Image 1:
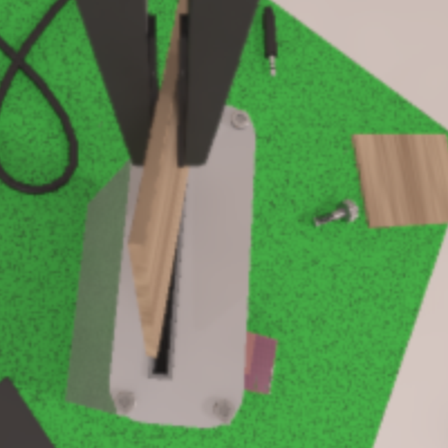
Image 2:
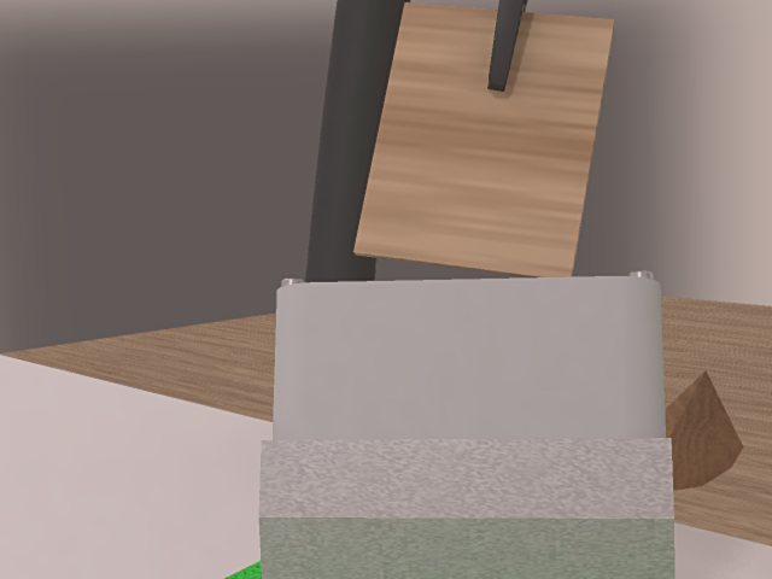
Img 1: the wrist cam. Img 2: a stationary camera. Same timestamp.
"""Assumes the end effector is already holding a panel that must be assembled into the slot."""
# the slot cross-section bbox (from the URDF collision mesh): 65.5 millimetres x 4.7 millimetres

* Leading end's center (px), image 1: [169, 254]
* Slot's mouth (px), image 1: [168, 268]
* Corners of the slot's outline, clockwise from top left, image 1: [169, 170], [183, 171], [167, 375], [152, 373]
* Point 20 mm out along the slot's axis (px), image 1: [167, 255]
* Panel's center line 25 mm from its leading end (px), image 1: [169, 218]
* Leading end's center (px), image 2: [460, 267]
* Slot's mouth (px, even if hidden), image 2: [450, 297]
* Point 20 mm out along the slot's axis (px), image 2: [450, 230]
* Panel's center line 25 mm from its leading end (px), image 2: [475, 185]
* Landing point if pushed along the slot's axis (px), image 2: [460, 297]
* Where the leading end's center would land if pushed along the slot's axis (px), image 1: [169, 259]
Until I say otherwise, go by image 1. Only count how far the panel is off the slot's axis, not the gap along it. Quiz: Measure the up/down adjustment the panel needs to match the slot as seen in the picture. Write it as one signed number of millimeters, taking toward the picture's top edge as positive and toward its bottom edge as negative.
-2.8 mm
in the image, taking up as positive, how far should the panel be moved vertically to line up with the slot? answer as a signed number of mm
-2.8 mm
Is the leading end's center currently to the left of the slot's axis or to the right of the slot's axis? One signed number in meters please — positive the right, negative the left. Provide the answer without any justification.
0.0004
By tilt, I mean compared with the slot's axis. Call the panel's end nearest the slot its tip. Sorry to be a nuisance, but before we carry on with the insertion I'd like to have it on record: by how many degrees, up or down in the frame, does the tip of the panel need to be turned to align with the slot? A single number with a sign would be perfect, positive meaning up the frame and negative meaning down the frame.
+10°
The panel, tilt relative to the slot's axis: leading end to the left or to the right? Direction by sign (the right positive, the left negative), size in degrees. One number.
0
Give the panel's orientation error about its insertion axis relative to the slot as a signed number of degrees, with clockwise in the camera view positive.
5°
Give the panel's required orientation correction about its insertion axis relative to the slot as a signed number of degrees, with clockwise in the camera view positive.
-5°
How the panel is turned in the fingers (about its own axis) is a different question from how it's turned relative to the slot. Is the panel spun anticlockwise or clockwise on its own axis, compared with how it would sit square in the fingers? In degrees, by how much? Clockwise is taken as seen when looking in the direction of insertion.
Clockwise, 10 degrees
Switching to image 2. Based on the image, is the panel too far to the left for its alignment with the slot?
No
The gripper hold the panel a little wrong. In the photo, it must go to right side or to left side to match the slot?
Left side
